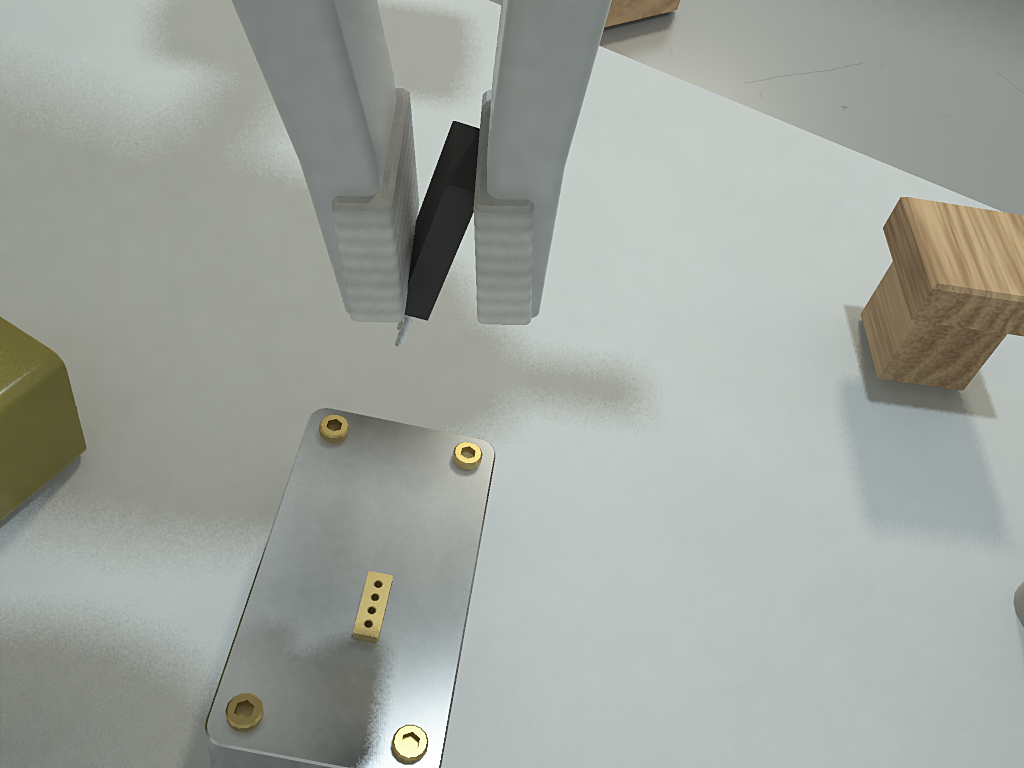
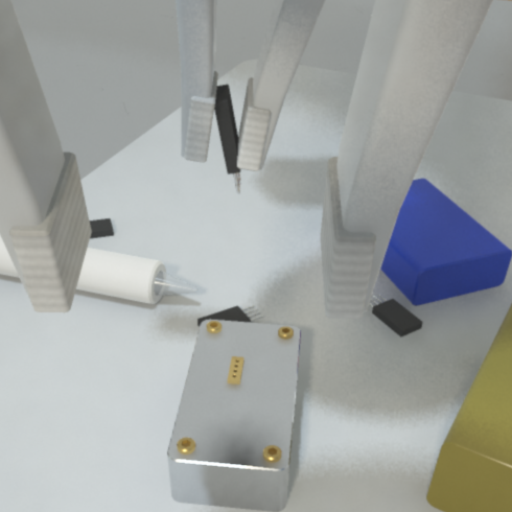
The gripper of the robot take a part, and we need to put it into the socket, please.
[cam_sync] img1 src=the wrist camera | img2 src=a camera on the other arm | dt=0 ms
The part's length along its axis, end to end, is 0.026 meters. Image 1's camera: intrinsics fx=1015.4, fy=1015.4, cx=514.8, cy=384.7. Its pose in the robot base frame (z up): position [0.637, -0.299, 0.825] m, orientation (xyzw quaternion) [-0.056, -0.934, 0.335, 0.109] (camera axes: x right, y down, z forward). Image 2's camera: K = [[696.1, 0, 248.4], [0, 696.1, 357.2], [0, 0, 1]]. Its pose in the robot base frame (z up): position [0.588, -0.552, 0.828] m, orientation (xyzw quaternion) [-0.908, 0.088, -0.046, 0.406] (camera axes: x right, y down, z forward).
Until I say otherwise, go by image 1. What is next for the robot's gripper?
Tilt the part's rear end 10° left, pivoting on its lower end. Turn it 6° clockwise, as seen from its rear end. Shift the part 1 mm right and 1 mm closer to the camera. Then guide it straight in.
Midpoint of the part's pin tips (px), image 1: [401, 320]
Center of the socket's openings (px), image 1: [373, 603]
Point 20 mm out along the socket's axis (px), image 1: [381, 542]
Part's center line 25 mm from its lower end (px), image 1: [464, 162]
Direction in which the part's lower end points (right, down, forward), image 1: [-0.34, 0.60, 0.73]
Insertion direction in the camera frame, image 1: [-0.17, 0.64, 0.75]
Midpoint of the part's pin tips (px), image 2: [238, 186]
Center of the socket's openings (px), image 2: [235, 368]
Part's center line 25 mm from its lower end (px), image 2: [221, 96]
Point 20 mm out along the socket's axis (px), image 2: [235, 322]
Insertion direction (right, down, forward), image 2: [-0.01, 0.75, 0.67]
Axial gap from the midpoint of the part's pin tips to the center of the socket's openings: 69 mm
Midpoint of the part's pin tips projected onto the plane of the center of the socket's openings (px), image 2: [238, 371]
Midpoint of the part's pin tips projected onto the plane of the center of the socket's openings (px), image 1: [369, 595]
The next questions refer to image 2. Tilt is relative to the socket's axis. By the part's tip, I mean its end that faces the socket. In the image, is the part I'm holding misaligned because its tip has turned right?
Yes
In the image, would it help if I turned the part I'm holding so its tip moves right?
No
